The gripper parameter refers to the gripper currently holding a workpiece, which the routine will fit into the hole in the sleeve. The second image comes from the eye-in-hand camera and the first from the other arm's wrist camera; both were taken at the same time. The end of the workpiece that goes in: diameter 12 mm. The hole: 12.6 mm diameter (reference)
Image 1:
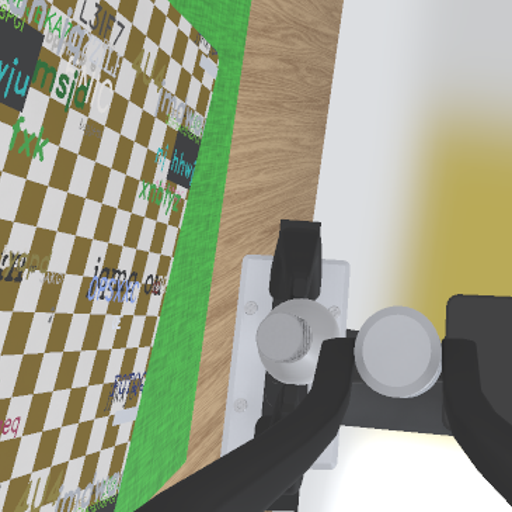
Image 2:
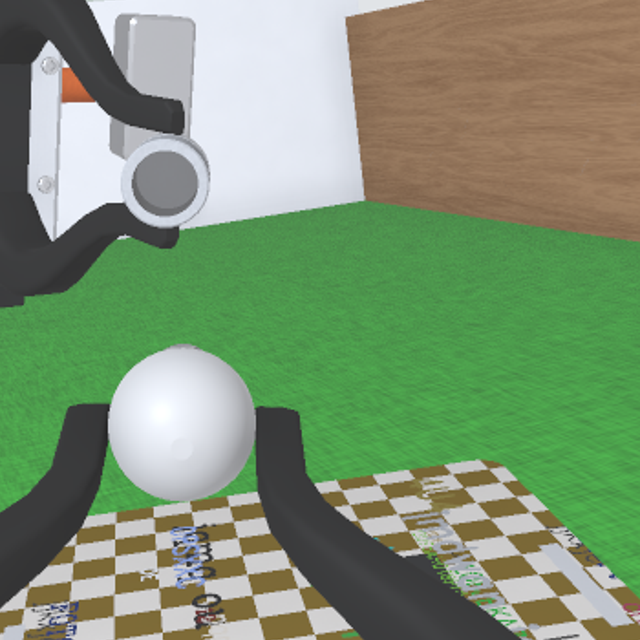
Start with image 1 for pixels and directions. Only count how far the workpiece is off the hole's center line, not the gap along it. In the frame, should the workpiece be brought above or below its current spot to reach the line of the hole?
Below
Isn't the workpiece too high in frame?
Yes
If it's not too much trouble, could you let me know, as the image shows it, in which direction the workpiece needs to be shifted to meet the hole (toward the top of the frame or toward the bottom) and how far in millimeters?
Toward the bottom of the frame, 6 mm
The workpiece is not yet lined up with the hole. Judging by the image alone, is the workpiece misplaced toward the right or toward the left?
Toward the left
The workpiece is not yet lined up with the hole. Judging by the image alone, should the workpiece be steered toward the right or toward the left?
Toward the right
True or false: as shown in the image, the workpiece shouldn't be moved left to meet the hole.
True
